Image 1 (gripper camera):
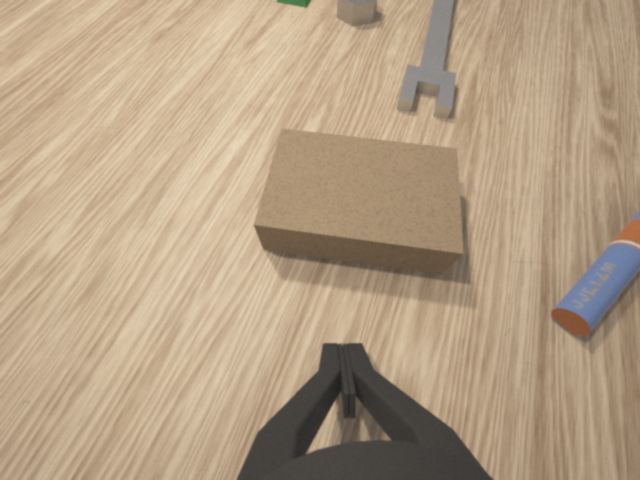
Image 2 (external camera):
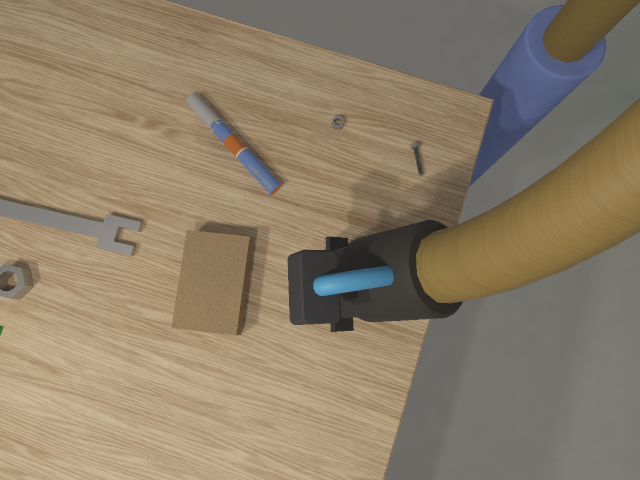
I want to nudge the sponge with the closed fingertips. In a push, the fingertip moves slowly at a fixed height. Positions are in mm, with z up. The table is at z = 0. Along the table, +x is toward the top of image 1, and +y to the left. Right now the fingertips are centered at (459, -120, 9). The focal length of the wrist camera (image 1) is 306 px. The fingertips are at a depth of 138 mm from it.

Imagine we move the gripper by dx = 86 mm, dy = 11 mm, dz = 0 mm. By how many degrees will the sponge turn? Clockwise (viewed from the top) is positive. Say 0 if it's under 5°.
28

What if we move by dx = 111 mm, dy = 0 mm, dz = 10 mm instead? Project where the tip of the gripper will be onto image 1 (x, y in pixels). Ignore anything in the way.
(337, 149)

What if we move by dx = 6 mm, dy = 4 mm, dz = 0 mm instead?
(333, 340)
